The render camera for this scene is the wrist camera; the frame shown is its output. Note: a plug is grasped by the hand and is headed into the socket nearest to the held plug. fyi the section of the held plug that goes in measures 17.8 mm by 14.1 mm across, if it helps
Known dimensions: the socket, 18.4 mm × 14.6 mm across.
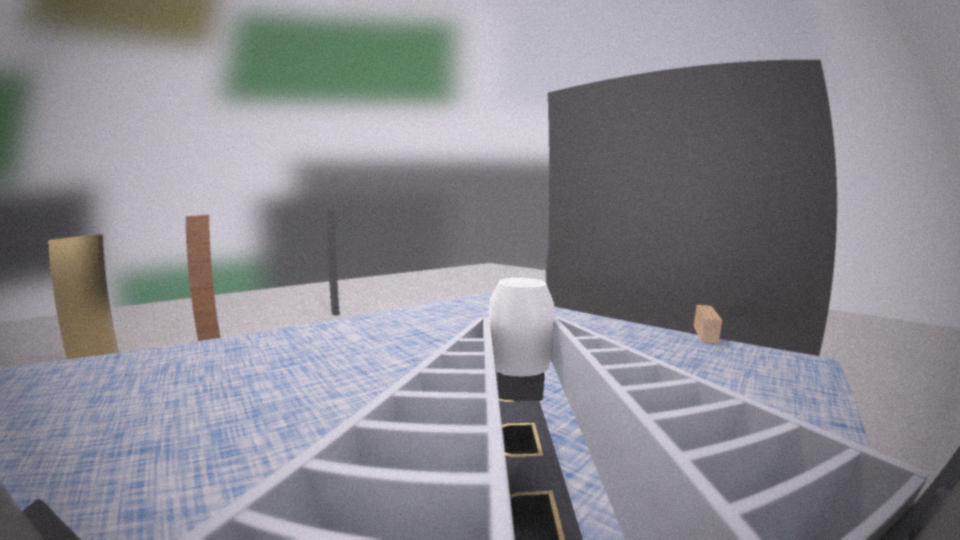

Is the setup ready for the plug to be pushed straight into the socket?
Yes. It's lined up and straight, so push it straight in.
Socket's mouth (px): (514, 439)
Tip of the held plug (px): (517, 388)
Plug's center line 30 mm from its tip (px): (521, 299)
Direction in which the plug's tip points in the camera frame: [-0.01, 0.99, 0.14]
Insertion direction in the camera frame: [0.00, 0.99, 0.14]

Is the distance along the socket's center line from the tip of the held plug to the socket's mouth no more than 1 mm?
No
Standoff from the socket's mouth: 20.5 mm
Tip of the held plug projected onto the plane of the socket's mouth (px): (514, 439)
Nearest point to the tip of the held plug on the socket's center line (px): (517, 388)
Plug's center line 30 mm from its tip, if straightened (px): (520, 299)
